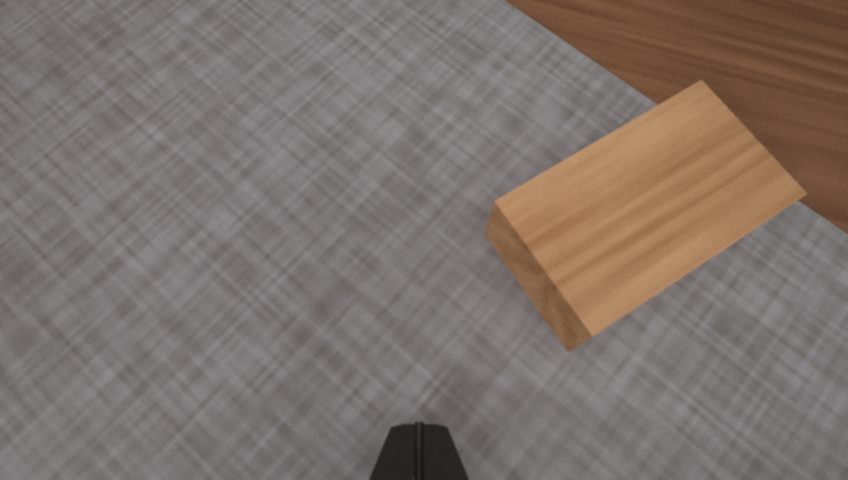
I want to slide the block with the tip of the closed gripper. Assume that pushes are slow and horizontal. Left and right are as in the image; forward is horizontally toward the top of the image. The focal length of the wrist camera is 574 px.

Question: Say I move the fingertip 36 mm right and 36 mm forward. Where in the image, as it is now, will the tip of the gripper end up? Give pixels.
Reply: (577, 270)

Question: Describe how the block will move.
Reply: It slides along with almost no turn.
